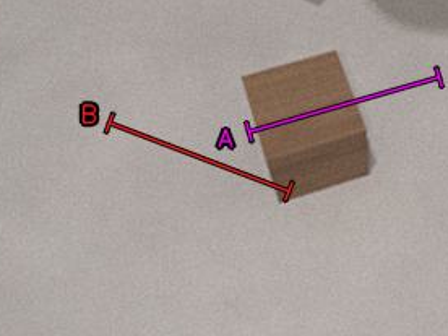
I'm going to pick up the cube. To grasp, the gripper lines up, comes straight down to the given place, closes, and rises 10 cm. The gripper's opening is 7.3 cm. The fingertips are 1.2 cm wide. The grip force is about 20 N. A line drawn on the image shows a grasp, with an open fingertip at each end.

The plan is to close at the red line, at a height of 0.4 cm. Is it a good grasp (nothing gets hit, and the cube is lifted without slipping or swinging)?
No.
